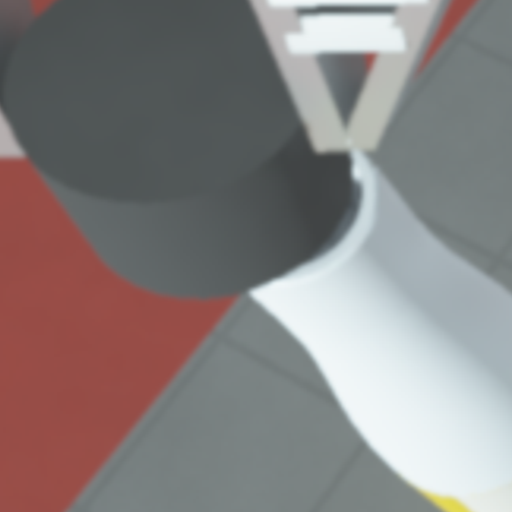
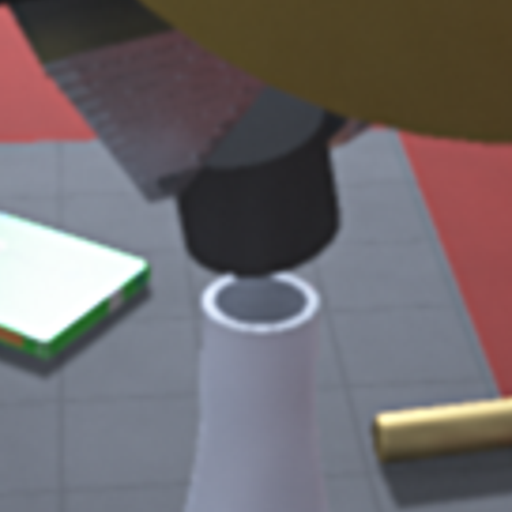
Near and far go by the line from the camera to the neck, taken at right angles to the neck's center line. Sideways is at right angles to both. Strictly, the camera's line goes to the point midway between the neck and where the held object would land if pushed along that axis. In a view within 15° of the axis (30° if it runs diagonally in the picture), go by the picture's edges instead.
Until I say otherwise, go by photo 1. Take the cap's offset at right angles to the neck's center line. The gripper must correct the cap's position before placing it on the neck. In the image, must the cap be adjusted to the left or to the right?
To the right
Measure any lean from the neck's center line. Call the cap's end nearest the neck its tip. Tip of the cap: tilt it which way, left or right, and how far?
9° to the right
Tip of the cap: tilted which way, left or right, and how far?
9° to the left
